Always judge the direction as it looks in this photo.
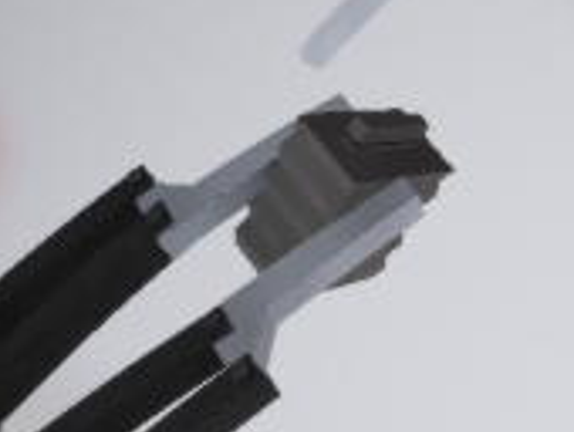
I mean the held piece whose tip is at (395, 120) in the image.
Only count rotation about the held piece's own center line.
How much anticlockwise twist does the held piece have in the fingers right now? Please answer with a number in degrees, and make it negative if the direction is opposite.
+9

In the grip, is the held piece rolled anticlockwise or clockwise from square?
Anticlockwise
